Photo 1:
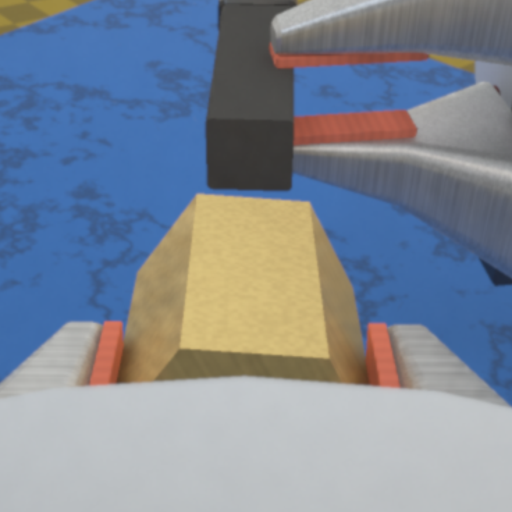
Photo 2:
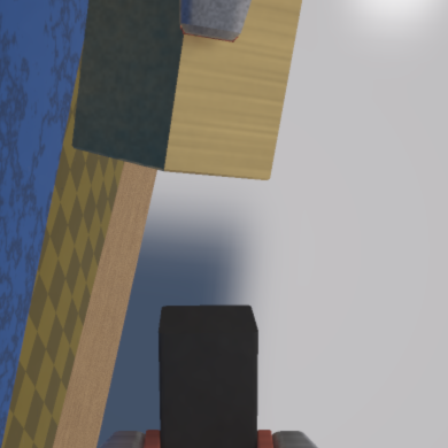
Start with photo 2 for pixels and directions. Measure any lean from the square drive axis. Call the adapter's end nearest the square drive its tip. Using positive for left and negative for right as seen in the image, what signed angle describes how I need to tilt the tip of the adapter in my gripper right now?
-9.3°

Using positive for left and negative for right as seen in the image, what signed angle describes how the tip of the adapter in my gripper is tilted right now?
9.3°

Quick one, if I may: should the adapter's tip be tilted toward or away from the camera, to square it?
Toward

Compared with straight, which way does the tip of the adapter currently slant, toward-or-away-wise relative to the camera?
Away from the camera

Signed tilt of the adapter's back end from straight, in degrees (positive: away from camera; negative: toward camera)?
-2.2°

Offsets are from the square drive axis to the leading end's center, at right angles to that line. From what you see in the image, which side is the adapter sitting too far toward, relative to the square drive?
The left

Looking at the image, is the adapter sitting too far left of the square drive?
Yes

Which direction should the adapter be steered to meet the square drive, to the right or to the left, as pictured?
It should be steered to the right.
